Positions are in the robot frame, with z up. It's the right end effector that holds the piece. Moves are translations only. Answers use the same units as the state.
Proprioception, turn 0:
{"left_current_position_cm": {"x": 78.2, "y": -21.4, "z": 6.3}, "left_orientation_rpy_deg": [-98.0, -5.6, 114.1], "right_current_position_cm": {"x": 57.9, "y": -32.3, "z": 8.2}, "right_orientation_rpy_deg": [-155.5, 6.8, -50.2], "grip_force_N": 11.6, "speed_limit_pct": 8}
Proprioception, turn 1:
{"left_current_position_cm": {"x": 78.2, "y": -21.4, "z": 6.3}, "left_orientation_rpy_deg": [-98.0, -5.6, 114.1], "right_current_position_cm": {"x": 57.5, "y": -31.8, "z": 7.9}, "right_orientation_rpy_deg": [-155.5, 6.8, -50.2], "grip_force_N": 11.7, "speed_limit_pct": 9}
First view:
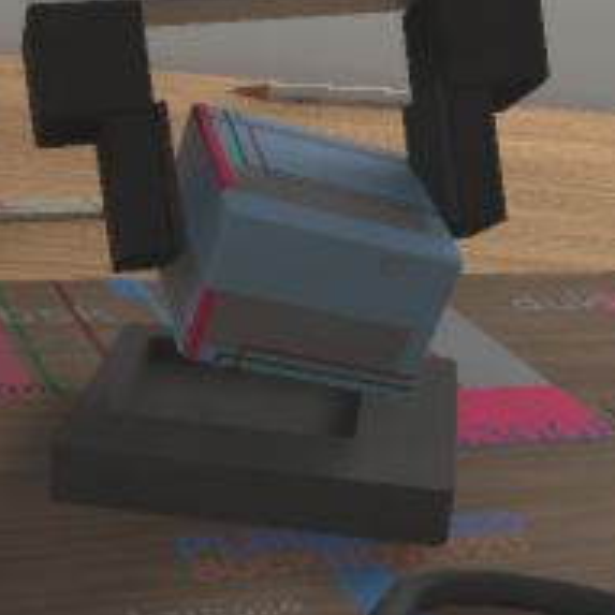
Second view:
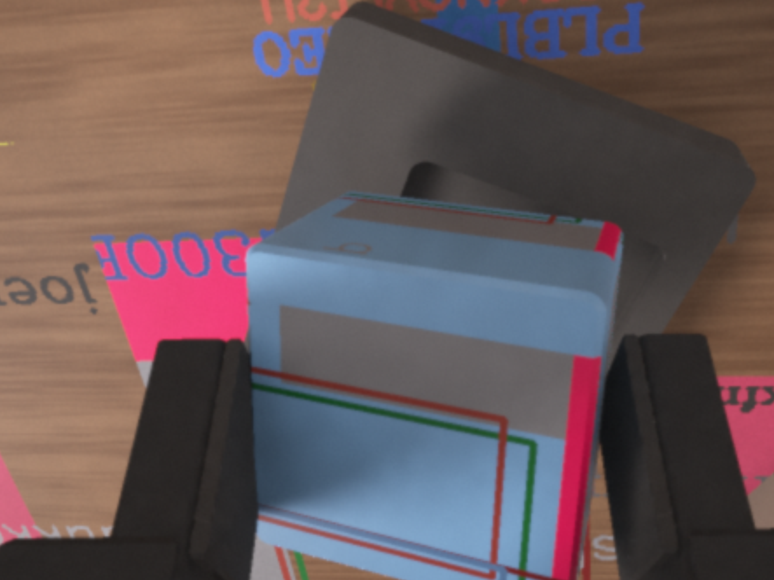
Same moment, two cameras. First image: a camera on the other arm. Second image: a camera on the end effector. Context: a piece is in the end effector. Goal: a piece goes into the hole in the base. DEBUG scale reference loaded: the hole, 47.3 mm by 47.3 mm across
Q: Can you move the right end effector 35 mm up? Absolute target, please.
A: {"x": 57.5, "y": -31.8, "z": 11.4}
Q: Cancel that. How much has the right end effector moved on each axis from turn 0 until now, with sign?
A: {"x": -0.4, "y": 0.5, "z": -0.3}
